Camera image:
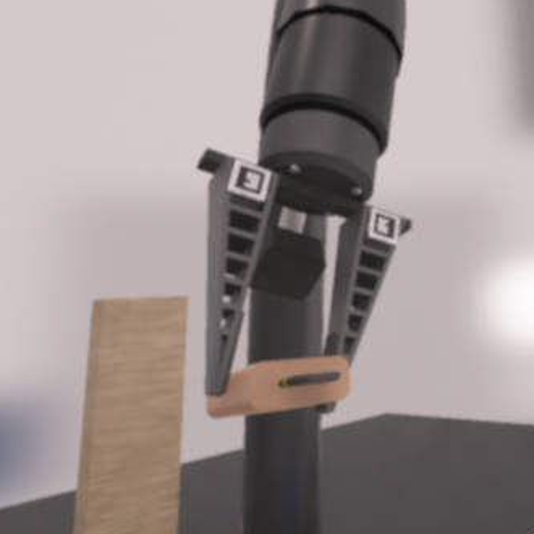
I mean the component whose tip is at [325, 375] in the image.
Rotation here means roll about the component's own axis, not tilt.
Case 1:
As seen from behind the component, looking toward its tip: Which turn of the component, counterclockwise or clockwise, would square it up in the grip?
Counterclockwise
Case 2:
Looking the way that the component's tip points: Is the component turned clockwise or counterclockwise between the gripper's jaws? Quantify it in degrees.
15° clockwise
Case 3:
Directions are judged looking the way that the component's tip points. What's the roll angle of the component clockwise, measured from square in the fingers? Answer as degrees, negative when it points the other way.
15
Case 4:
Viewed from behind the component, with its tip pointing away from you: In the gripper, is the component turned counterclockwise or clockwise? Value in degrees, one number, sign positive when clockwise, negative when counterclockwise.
15
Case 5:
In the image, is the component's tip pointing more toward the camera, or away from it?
Toward
